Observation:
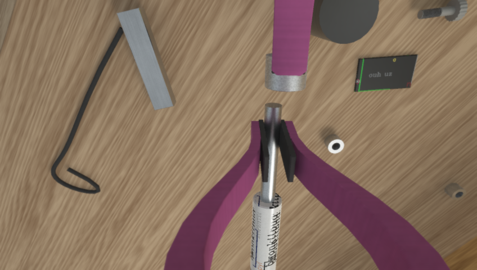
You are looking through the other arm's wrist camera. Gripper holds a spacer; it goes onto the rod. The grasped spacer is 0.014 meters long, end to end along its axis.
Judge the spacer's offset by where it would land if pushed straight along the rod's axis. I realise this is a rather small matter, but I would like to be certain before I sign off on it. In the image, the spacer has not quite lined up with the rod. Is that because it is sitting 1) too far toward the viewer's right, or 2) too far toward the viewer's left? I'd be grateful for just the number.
1
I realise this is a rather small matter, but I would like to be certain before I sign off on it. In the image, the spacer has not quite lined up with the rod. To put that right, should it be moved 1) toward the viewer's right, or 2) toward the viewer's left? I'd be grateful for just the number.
2
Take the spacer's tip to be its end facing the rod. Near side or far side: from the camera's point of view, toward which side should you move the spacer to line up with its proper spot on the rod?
Far side
